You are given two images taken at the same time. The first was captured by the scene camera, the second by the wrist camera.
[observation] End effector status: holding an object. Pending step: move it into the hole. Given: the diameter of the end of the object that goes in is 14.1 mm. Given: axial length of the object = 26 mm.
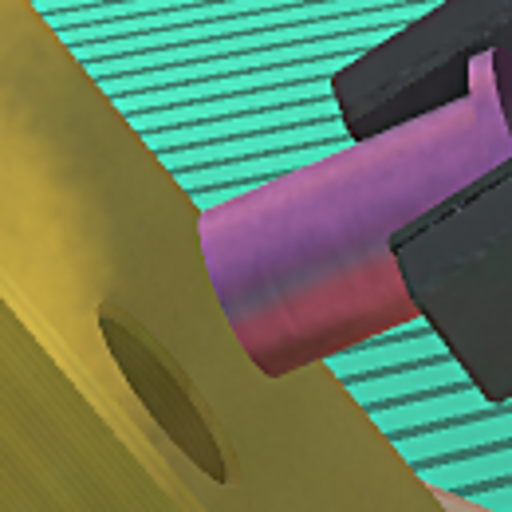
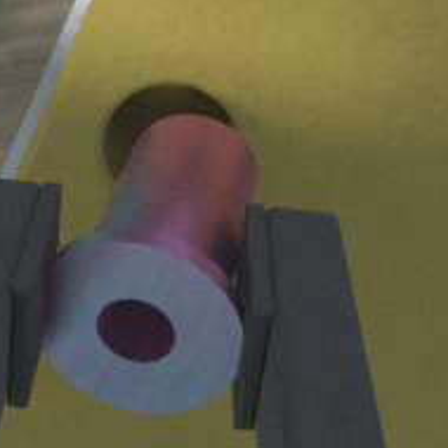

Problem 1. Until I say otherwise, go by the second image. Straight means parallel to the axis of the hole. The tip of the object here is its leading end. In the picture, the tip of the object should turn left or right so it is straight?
left
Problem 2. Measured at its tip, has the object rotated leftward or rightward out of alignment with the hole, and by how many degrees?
Rightward, 9°
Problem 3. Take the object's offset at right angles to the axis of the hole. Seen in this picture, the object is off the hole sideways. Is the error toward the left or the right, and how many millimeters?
Toward the right, 2.9 mm
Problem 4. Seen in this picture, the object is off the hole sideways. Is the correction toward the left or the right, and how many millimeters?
Toward the left, 2.9 mm
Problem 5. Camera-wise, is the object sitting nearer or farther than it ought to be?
nearer
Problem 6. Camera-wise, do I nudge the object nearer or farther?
farther
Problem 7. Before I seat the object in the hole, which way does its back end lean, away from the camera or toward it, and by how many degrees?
Away from the camera, by 10 degrees.
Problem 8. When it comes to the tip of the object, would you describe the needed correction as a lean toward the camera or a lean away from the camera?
Away
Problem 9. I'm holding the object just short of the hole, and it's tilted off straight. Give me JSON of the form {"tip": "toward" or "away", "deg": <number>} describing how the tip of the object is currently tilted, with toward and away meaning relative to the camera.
{"tip": "toward", "deg": 10}
